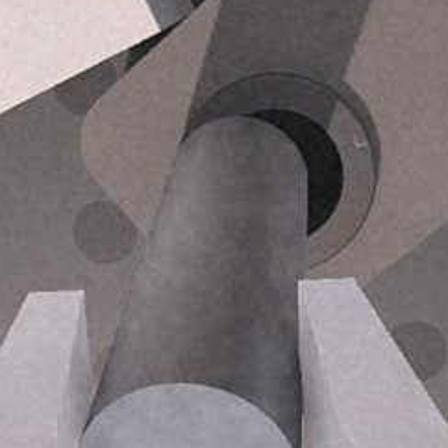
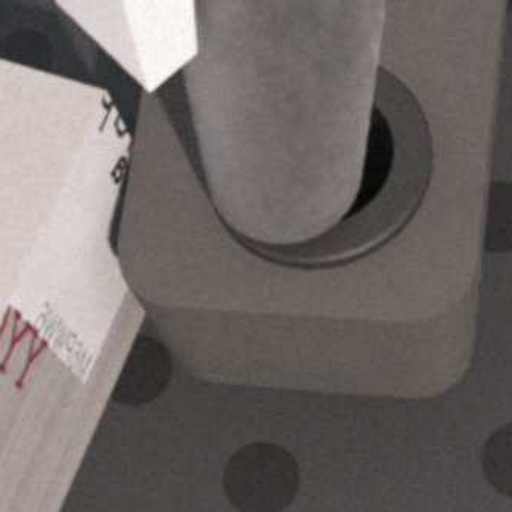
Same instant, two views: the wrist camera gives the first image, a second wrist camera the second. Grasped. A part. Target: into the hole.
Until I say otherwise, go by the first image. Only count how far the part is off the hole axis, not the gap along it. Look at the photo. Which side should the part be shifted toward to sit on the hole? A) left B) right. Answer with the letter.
B

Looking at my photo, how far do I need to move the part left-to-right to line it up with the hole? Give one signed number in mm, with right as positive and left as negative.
+4 mm

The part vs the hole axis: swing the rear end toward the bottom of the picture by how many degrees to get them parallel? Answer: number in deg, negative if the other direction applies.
-10
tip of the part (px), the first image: (238, 183)
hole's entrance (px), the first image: (274, 178)
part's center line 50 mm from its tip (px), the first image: (197, 414)
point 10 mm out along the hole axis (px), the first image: (271, 195)
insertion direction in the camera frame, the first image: [0.12, -0.30, 0.95]
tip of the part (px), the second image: (283, 167)
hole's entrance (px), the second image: (315, 154)
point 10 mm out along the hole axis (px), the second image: (305, 107)
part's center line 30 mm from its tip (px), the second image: (278, 41)
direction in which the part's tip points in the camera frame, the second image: [0.10, 0.11, 0.99]
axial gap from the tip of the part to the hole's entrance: 3 mm
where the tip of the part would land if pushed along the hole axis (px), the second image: (287, 181)
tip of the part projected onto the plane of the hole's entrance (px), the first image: (239, 178)
